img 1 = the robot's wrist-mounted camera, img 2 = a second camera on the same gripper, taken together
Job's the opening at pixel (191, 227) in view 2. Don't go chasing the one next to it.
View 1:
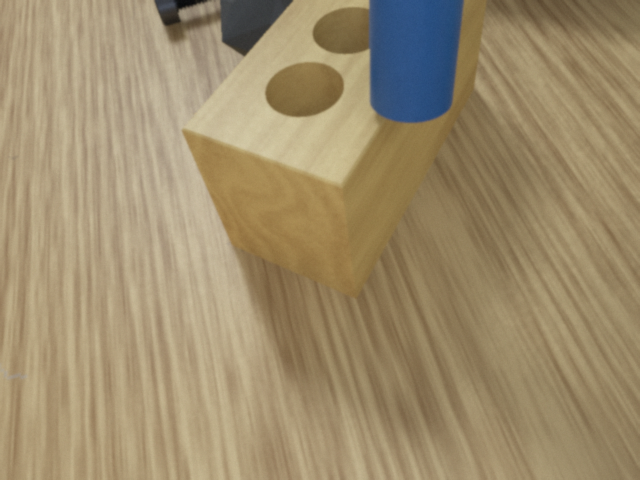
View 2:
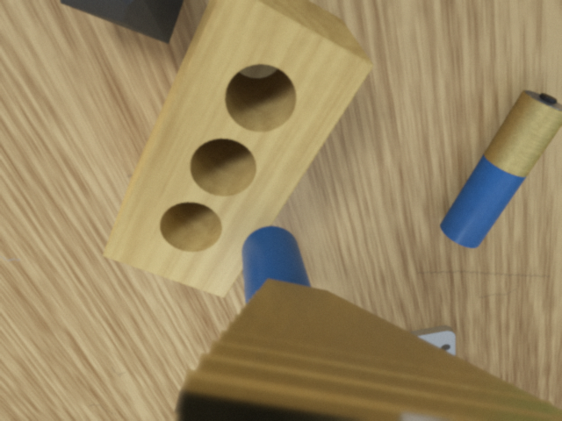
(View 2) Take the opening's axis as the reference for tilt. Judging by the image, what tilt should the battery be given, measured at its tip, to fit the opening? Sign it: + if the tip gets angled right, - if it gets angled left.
2°

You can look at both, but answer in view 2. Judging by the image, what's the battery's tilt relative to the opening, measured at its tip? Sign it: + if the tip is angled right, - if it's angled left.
-2°

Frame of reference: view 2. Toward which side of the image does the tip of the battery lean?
Left

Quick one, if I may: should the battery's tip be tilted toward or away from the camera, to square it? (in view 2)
Toward

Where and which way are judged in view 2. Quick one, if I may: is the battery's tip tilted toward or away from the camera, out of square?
Away

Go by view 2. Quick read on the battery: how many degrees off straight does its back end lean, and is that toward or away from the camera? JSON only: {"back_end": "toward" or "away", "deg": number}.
{"back_end": "toward", "deg": 11}

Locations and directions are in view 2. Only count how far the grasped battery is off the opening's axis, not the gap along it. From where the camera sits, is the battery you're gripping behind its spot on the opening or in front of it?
Behind

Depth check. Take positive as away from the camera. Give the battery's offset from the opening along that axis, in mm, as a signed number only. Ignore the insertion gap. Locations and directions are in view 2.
+6

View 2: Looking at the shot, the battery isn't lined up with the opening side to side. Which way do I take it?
Left
